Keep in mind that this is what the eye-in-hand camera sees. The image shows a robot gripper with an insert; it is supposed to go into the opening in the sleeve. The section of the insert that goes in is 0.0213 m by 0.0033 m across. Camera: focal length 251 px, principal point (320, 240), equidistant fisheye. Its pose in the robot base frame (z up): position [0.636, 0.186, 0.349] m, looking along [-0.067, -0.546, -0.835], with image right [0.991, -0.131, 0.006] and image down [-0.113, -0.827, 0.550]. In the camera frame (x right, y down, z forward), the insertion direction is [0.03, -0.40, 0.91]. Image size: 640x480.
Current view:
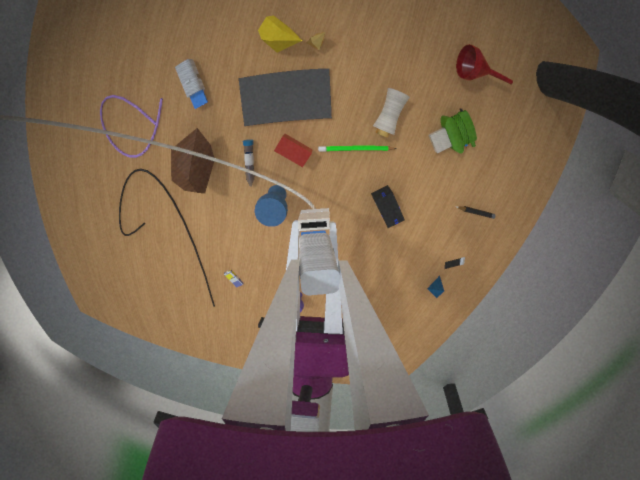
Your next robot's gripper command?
Tilt the insert's back end 7° left and 4° toward the camera, pivoting on its tip. Twist it 2° counterclockwise, as seen from its back end. Move the insert 2.9 mm toward the camera. Then push it straight in.

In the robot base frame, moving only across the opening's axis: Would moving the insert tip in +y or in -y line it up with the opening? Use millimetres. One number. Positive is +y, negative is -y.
+3.0

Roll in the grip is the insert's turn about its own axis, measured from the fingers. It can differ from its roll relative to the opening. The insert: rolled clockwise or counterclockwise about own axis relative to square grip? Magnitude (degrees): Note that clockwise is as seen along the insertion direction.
Counterclockwise, 5°

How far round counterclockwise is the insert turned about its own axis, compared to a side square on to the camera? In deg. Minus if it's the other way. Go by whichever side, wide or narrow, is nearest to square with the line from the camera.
-4

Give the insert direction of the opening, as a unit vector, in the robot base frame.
[0.02, -0.17, -0.99]

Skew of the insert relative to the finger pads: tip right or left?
Left

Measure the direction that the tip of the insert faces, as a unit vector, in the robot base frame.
[-0.09, -0.07, -0.99]

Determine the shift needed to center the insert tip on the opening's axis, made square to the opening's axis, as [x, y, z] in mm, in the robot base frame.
[0.2, 3.0, -0.5]

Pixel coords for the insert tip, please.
(313, 232)

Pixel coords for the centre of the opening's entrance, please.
(313, 224)

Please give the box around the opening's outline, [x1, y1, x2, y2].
[300, 221, 327, 228]

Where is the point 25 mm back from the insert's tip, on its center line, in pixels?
(315, 247)

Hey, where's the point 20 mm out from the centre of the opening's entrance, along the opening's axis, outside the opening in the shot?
(312, 233)

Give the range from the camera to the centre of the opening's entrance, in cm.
23.0 cm

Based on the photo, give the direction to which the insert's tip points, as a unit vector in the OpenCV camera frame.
[-0.09, -0.48, 0.88]

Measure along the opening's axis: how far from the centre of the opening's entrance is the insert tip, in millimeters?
Can't tell exactly at this size: roughly 6 to 30 mm. A closer look would help.

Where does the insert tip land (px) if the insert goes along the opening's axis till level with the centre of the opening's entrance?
(314, 228)

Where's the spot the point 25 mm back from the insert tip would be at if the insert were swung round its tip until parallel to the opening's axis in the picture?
(311, 244)
